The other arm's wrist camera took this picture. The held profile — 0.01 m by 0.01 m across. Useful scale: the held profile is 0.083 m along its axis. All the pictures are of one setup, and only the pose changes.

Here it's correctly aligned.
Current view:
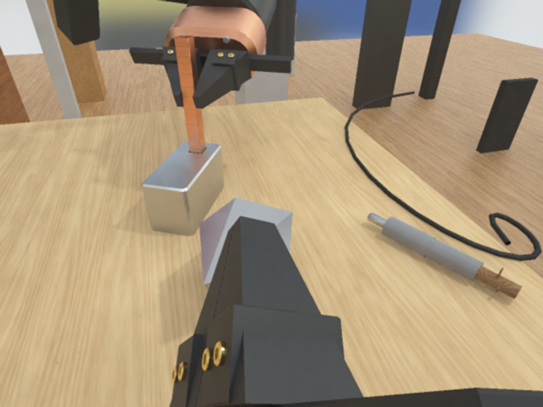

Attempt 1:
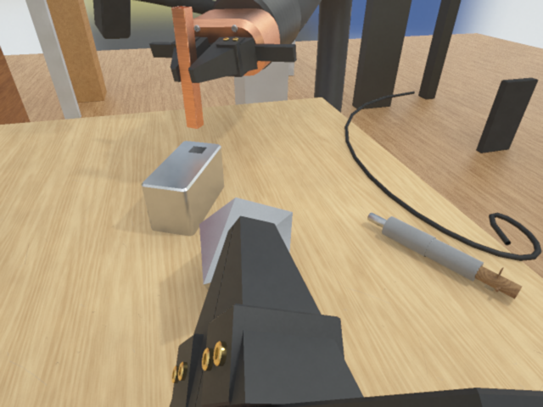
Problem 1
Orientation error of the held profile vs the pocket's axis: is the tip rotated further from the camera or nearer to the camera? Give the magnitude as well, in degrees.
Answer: 0°
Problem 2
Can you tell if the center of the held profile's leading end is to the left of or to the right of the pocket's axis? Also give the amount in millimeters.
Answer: 1 mm right

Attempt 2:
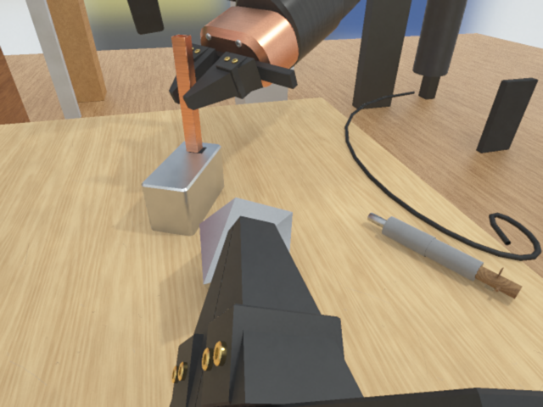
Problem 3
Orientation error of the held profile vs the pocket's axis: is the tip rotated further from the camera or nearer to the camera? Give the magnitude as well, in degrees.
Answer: 1° nearer
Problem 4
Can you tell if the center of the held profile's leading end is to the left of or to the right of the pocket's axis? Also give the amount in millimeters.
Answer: 2 mm left

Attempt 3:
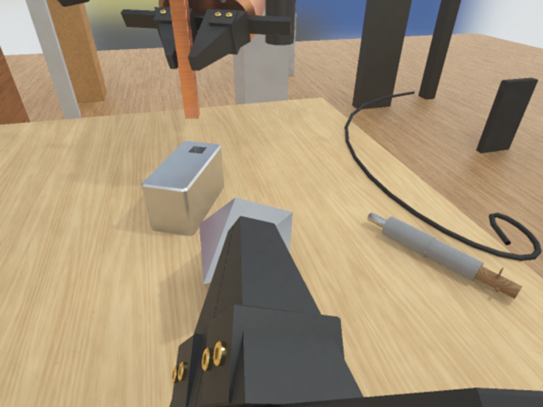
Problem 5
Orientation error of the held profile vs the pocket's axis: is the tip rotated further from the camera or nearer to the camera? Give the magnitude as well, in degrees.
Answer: 3° further
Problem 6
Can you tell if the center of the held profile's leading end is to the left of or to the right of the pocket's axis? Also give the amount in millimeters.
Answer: 1 mm left

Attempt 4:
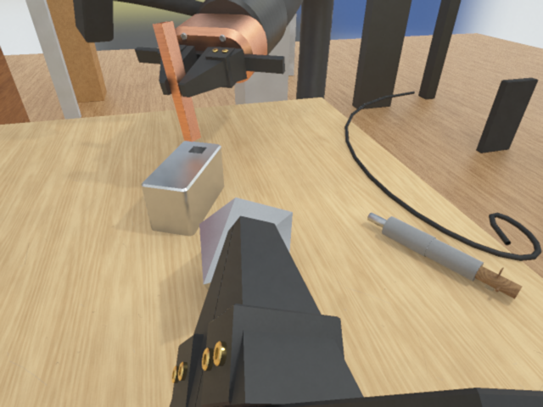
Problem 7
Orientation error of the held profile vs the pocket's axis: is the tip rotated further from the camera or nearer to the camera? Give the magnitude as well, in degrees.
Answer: 4° nearer
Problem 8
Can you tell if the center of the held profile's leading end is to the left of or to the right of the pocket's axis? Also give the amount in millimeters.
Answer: 3 mm left

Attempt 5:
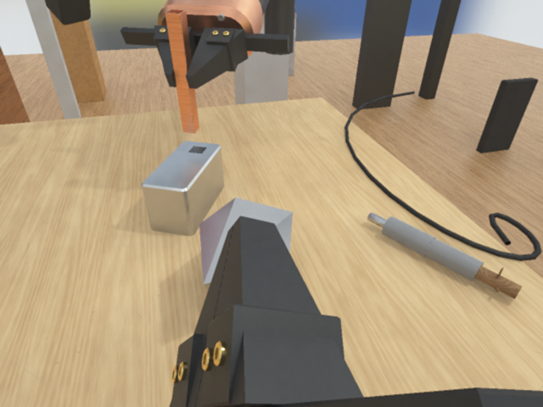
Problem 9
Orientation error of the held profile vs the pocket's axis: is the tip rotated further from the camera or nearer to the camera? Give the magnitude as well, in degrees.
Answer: 6° further
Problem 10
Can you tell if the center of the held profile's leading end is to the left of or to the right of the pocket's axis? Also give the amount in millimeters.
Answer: 3 mm left

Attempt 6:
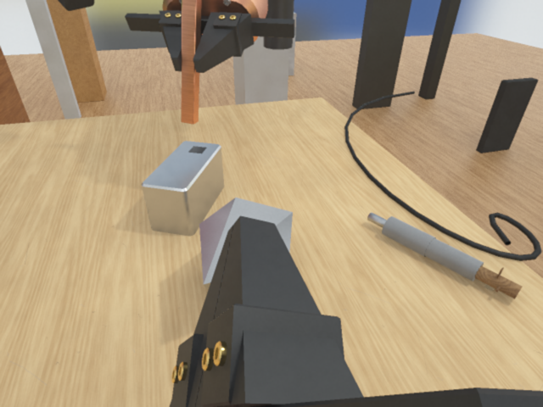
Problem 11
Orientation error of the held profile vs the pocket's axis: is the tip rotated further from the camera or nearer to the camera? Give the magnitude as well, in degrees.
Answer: 5° nearer
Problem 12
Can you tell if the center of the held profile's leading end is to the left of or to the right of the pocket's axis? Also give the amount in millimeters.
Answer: 3 mm left

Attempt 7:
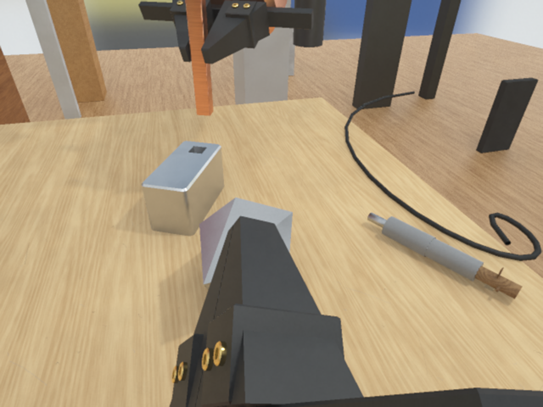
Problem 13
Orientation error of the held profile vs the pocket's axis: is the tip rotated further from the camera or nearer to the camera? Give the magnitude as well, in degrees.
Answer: 0°
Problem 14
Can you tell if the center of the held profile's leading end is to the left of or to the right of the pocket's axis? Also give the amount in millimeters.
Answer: 9 mm right
